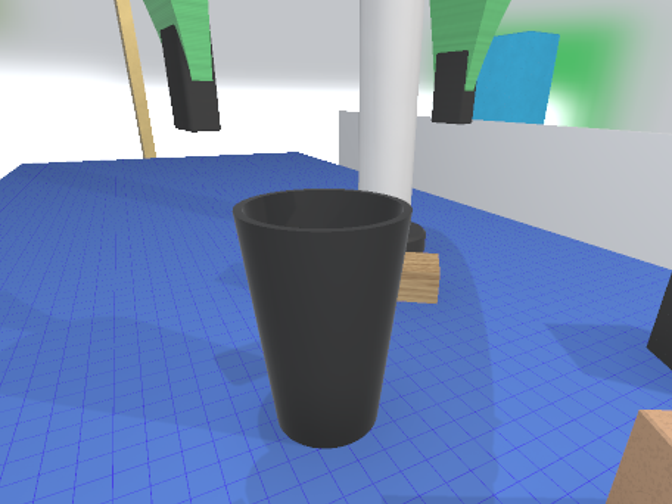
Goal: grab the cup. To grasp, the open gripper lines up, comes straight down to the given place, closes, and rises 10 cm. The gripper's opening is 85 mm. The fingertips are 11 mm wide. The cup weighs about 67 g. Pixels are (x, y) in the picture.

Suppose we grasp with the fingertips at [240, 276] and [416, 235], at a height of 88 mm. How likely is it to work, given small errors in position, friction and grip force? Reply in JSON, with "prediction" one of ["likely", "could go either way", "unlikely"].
{"prediction": "likely"}
